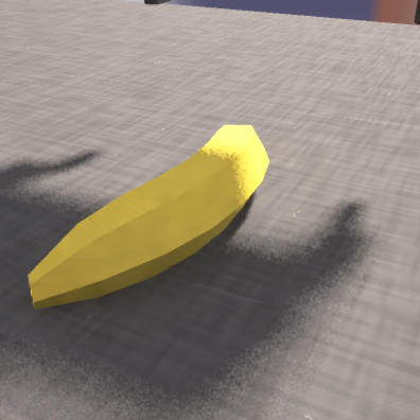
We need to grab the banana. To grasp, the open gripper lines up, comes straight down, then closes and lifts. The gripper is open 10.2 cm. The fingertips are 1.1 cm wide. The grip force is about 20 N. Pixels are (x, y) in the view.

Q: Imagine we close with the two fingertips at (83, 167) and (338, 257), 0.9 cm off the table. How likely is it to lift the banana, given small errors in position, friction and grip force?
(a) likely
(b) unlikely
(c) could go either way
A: a
